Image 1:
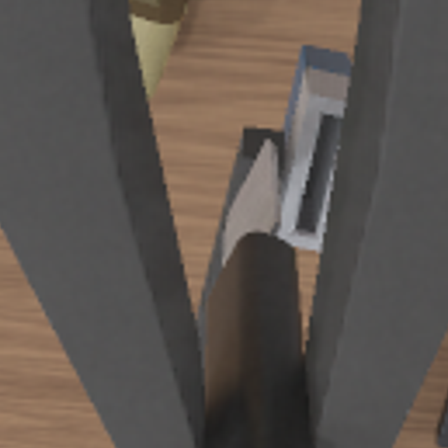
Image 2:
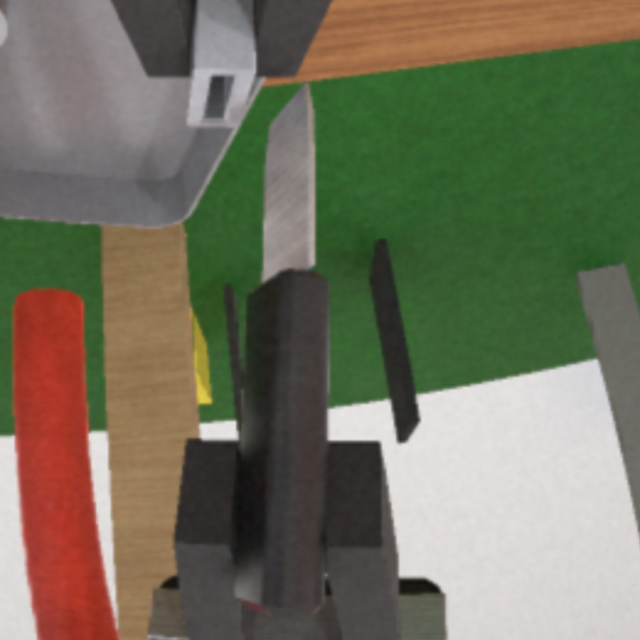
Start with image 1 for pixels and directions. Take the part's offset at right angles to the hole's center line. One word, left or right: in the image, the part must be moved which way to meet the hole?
right
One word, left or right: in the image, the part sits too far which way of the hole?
left
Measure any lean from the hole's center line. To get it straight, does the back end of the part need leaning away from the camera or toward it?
Toward the camera
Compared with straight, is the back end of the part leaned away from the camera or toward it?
Away from the camera
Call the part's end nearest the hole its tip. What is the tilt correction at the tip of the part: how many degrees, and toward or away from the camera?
8° away from the camera
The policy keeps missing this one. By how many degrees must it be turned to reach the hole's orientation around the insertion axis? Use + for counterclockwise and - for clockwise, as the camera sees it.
13°
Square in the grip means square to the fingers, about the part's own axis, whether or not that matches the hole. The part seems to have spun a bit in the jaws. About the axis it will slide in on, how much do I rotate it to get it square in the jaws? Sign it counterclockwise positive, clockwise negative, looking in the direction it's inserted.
25°
